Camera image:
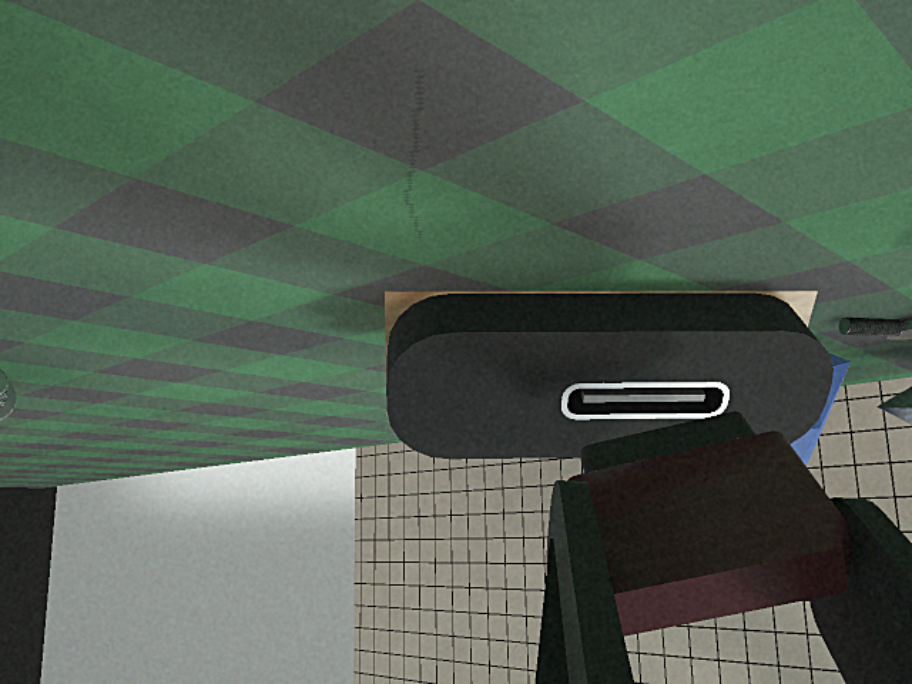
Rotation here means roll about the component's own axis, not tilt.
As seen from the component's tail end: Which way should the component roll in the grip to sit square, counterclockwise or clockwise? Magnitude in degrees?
18 deg clockwise

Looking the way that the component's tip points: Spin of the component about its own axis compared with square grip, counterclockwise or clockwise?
counterclockwise

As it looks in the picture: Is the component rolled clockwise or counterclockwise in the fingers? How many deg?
18 deg counterclockwise
